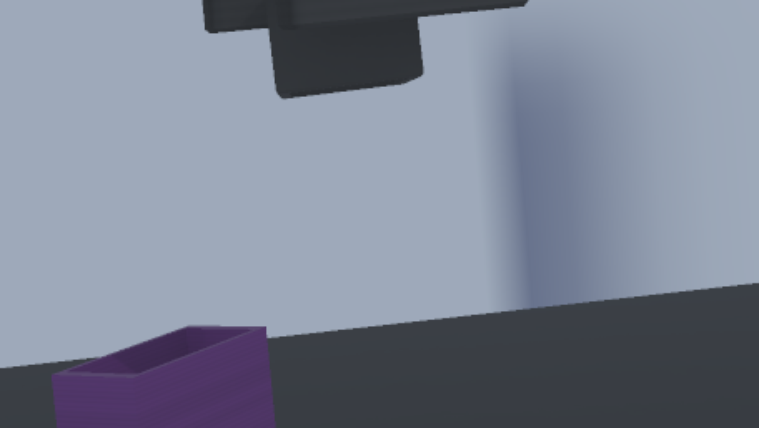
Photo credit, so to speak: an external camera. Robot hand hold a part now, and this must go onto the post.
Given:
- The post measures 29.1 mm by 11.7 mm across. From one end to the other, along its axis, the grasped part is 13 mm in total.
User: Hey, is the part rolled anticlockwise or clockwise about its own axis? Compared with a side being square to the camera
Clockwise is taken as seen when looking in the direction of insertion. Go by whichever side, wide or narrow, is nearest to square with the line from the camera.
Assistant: Anticlockwise
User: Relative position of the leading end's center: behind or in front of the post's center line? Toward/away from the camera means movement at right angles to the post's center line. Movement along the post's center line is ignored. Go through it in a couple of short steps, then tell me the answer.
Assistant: Leading end at [346, 88], post at [162, 349]
Gap along the axis ≈ 29.8 mm
Pushed straight on, it lands at [369, 346]
Its miss has a component of 15.6 px toward the viewer
Scale that way ≈ 1.59 px/mm
Offset = 15.6 / 1.59 = 9.8 mm
Answer: In front
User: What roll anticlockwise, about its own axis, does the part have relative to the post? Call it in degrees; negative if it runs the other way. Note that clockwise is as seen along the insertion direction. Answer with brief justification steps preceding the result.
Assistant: Across its leading end, its midline runs from [278, 97] to [414, 80]
Matched to the post, that would run from [287, 96] to [407, 80]
So it's rolled about 30° anticlockwise
Answer: 30
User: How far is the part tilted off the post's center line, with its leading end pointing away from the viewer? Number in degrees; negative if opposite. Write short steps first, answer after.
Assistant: If it were straight, the part would be seen about 87° from end-on
It's seen about 91° from end-on
Its rear end leans 91 - 87 = 4° away from the viewer, so its leading end points toward the viewer
Answer: -4
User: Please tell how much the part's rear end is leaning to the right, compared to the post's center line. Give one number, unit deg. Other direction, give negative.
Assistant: -1
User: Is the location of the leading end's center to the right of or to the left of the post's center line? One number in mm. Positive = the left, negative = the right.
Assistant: -24.3
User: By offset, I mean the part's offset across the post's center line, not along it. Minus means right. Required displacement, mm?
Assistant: 24.3 mm
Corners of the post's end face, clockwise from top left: [51, 374], [189, 325], [265, 326], [132, 377]
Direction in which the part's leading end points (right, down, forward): [0.12, 0.99, 0.04]
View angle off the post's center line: 79°
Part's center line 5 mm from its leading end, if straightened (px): [342, 44]
